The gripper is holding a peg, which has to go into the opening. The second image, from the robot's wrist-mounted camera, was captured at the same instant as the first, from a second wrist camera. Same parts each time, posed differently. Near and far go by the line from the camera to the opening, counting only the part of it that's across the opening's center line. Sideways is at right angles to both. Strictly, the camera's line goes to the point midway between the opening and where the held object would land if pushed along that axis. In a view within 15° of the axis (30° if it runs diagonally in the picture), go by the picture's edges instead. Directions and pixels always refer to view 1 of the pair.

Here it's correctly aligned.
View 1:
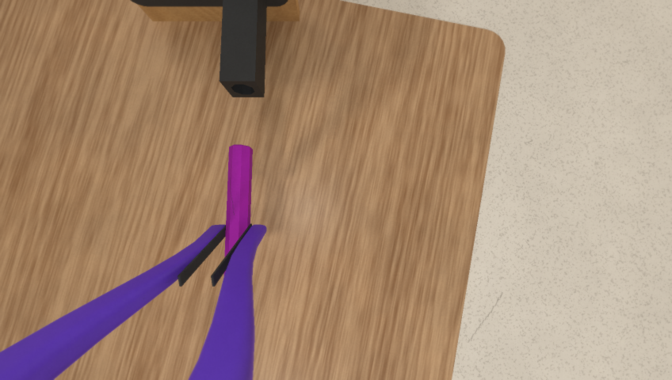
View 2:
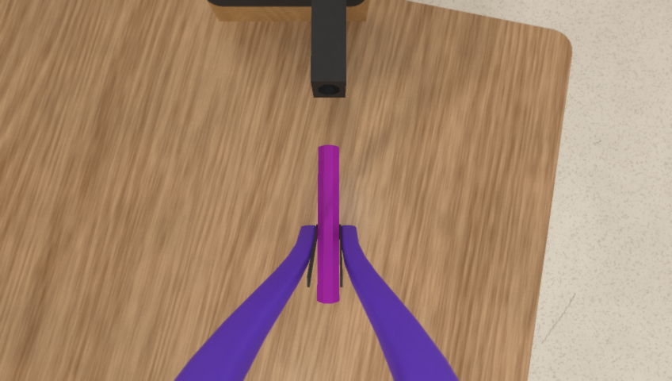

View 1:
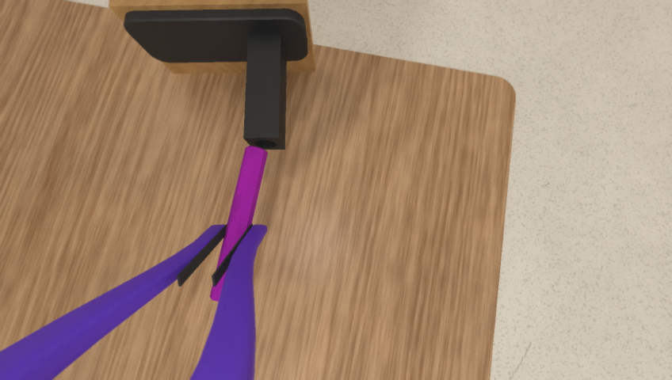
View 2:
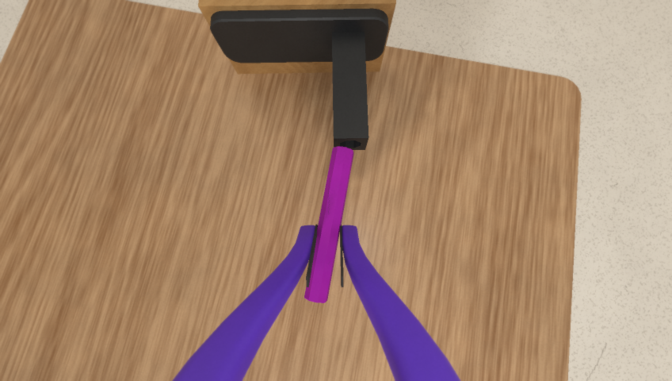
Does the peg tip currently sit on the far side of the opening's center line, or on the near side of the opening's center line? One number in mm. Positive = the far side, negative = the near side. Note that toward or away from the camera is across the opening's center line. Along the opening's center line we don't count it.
-1
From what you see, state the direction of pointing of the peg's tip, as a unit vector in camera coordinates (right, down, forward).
[0.18, -0.97, 0.15]

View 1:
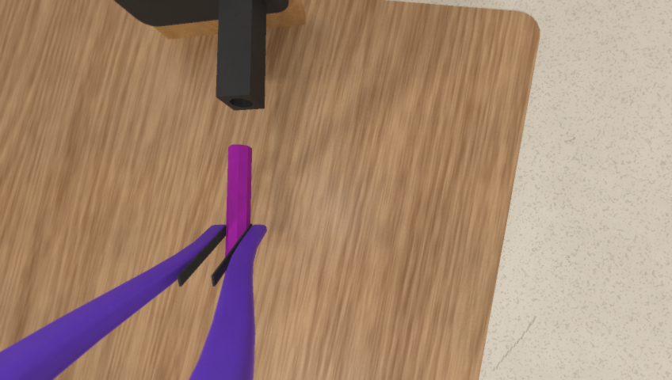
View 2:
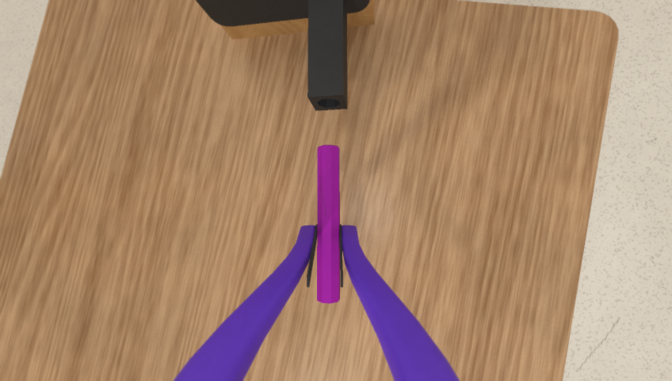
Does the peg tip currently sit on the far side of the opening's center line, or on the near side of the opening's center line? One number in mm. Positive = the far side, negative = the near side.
0
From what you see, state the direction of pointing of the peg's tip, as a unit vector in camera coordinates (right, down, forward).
[0.00, -1.00, 0.08]

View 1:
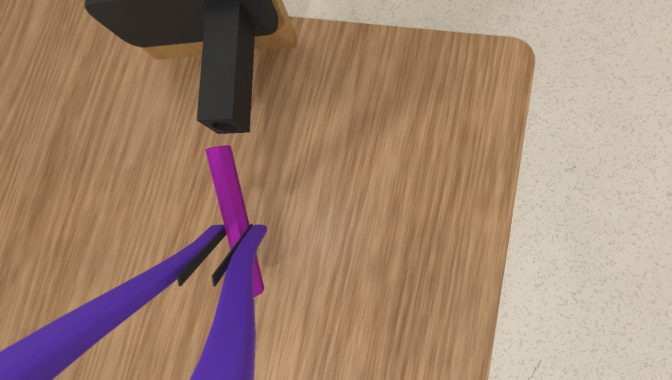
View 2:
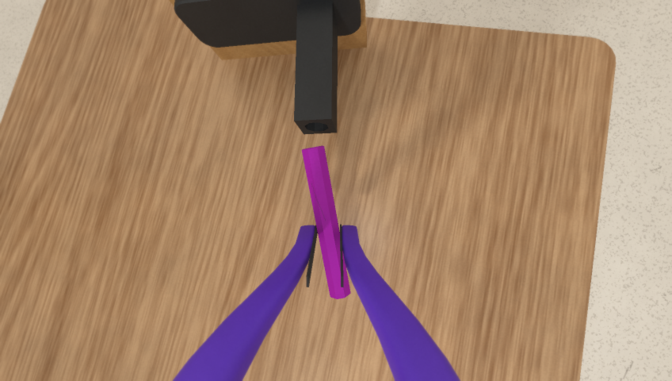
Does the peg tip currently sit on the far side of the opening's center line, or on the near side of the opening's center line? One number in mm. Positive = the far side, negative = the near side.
-2
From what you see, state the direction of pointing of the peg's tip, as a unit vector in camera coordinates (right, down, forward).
[-0.17, -0.97, -0.16]

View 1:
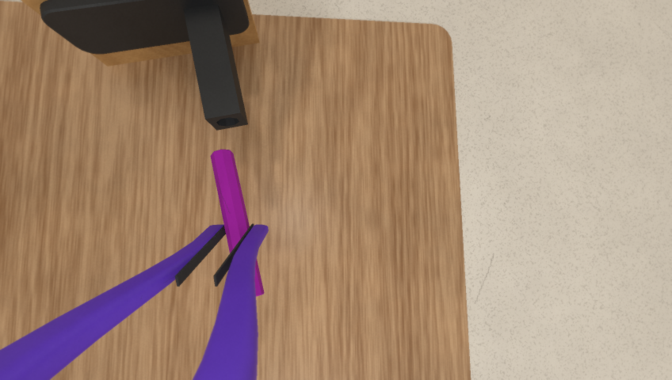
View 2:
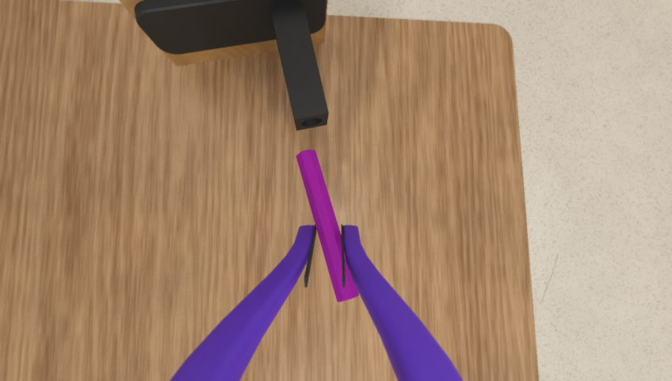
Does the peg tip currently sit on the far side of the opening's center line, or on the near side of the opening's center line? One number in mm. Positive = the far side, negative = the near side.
2
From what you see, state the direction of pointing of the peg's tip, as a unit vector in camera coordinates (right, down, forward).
[-0.29, -0.92, 0.25]

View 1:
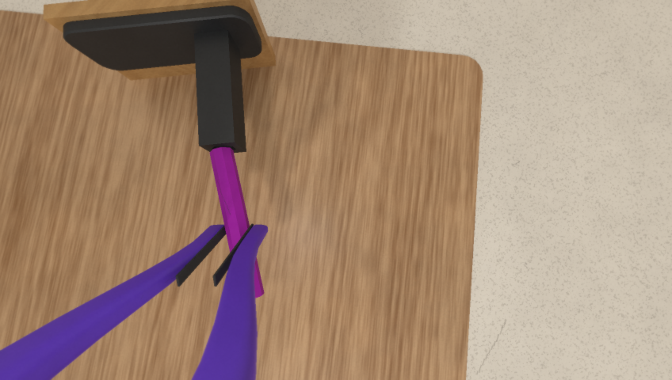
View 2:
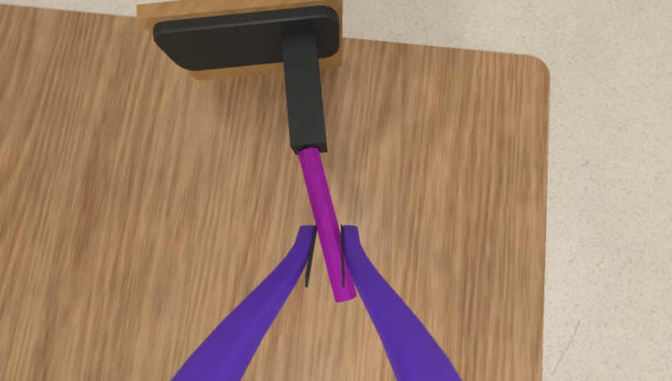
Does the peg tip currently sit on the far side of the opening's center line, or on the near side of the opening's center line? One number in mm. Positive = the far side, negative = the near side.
-1
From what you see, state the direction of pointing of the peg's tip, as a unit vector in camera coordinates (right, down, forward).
[-0.26, -0.96, 0.14]
